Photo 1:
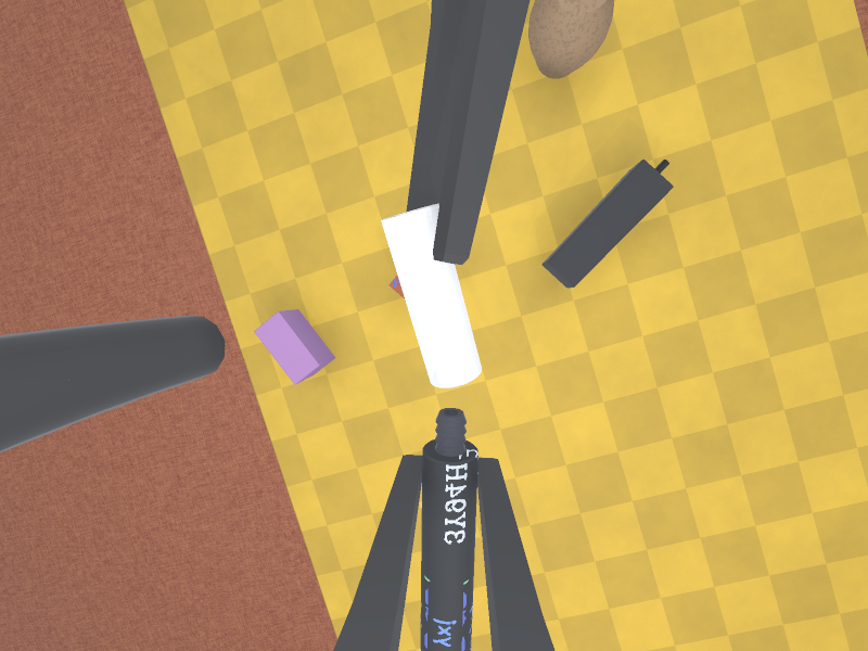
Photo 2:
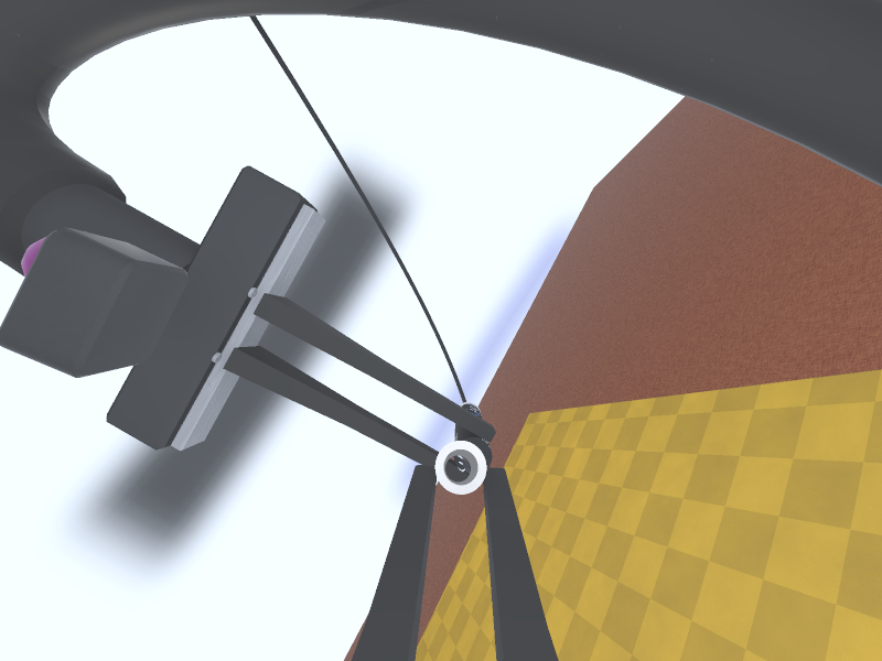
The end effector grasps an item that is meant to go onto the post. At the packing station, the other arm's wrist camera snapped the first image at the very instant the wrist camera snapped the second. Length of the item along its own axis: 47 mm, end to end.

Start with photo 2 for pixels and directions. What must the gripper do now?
Swing the item's rear end 2 degrees left and 17 degrees away from the camera, pivoting on its leading end. Shift the item 6.7 mm right and 2.8 mm away from the camera. Then guide it straight on.
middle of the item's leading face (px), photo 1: (456, 375)
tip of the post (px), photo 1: (451, 412)
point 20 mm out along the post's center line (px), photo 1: (452, 349)
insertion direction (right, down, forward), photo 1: [-0.01, 0.98, 0.19]
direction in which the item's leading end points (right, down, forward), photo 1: [0.27, 0.92, 0.29]
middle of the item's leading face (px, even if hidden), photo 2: (457, 468)
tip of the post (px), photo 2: (473, 464)
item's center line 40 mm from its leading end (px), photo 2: (460, 467)
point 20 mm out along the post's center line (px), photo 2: (475, 479)
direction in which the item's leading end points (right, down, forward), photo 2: [0.02, 0.32, 0.95]
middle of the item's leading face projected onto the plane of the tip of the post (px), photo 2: (458, 458)
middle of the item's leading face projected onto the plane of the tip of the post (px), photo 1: (454, 422)
